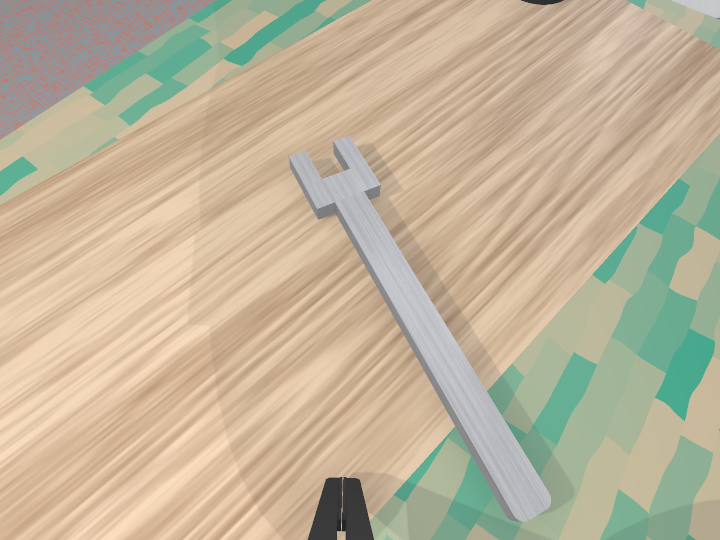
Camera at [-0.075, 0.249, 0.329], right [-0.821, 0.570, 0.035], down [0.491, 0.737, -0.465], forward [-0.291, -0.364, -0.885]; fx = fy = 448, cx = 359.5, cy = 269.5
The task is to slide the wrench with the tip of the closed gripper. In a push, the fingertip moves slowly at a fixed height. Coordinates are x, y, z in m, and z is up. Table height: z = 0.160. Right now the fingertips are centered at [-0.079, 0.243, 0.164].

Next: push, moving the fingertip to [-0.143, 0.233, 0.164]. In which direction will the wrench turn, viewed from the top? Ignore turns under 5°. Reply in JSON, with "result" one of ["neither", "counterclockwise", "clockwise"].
{"result": "counterclockwise"}

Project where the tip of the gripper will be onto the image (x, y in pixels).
[466, 352]

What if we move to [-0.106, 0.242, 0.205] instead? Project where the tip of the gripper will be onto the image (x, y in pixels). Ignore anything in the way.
[423, 409]
